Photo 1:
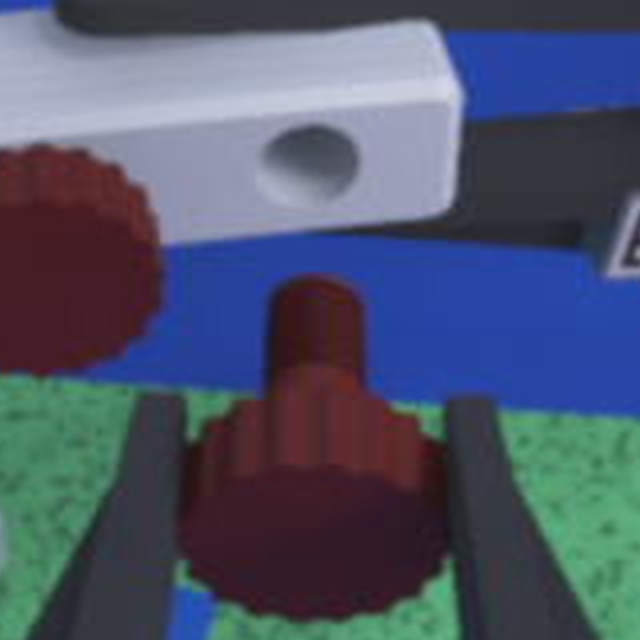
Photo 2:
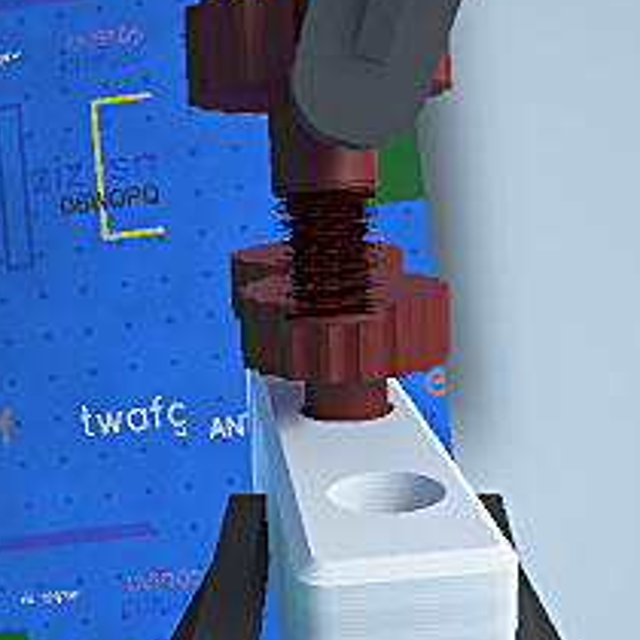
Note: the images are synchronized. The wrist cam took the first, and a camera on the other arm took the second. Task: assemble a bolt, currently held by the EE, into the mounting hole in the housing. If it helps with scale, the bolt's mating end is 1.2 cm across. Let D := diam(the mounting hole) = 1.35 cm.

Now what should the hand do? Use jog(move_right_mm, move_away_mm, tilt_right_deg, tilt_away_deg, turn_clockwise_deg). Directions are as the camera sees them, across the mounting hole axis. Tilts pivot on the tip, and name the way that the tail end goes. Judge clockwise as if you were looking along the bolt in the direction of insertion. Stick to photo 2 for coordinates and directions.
jog(5.5, -1.5, 2, -9, 0)

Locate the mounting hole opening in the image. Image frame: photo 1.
x=308, y=167

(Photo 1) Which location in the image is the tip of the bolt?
x=315, y=306

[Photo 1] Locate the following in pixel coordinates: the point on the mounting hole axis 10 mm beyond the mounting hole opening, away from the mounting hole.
x=321, y=219

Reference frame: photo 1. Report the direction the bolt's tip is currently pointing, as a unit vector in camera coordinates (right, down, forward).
[0.00, -0.74, 0.68]

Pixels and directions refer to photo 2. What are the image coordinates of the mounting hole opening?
x=387, y=491

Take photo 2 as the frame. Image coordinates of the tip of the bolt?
x=333, y=323

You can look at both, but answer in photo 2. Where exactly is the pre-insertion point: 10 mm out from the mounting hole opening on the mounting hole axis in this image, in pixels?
x=385, y=406

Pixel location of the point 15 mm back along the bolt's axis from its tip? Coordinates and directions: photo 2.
x=325, y=186

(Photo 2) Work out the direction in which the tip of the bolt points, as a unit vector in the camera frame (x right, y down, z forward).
[0.06, 0.98, 0.19]

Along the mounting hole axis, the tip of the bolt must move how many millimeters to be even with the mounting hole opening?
19.3 mm

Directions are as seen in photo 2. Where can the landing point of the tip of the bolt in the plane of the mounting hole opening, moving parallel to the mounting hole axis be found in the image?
x=338, y=488

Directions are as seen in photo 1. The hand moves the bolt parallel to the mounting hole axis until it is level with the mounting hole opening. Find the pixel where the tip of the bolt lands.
x=290, y=200
